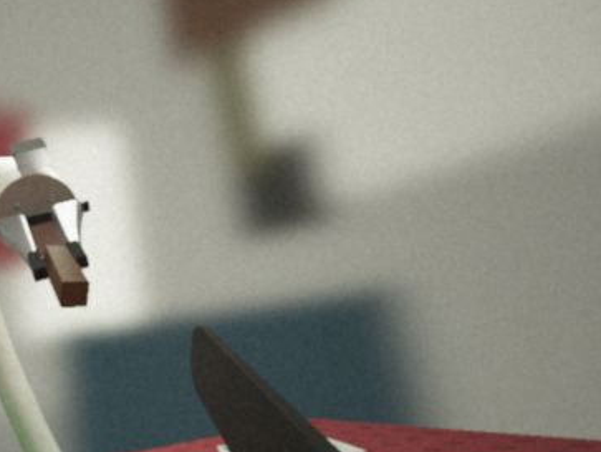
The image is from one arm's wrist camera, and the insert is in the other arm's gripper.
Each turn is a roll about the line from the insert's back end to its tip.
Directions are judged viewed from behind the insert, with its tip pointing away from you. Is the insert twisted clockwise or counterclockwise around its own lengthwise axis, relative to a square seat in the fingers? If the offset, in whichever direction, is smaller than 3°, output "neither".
counterclockwise

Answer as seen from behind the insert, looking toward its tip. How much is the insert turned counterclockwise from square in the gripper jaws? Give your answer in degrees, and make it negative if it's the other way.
17

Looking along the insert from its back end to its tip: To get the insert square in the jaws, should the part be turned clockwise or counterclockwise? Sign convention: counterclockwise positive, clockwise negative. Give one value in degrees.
-17

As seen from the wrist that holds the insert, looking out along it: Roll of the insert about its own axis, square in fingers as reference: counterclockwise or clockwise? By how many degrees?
counterclockwise, 17°

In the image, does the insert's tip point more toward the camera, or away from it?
toward
